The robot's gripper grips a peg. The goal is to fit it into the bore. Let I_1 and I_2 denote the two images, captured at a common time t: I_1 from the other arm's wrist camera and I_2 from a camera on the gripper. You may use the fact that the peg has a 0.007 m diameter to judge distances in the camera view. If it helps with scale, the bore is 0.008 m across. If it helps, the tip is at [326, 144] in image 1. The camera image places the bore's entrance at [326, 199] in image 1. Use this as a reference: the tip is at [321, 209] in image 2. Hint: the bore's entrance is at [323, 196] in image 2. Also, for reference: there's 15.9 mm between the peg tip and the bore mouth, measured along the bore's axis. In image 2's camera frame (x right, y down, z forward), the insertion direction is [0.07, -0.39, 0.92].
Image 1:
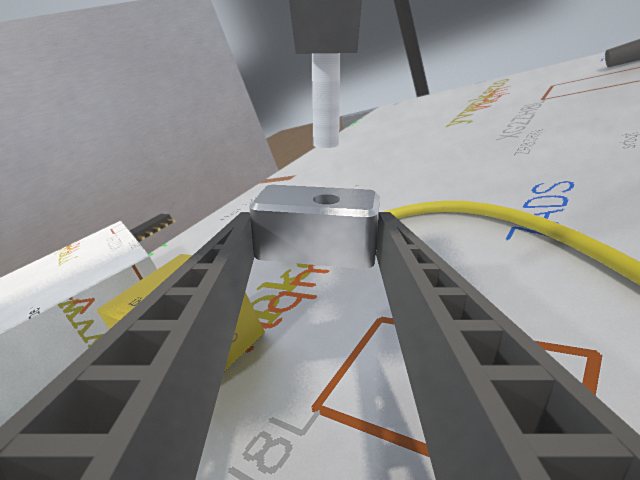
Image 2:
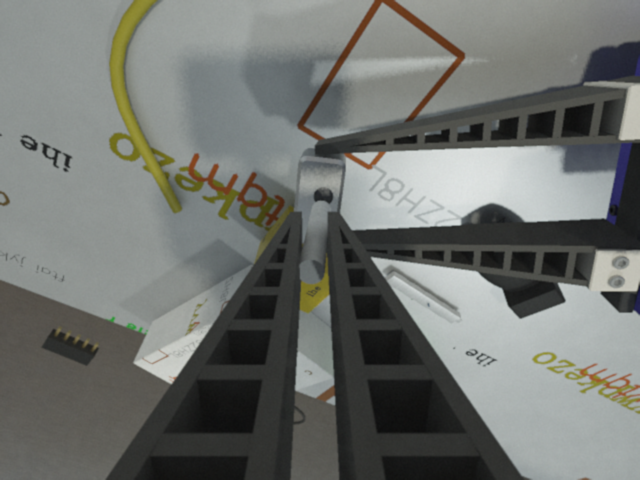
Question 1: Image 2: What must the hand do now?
It's lined up and straight, so slide it straight in.
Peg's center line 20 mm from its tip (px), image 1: [325, 65]
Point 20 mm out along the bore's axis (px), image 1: [326, 129]
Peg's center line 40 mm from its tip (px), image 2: [313, 258]
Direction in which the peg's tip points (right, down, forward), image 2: [0.07, -0.39, 0.92]
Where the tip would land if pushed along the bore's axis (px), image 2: [323, 196]
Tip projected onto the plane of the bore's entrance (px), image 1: [326, 199]
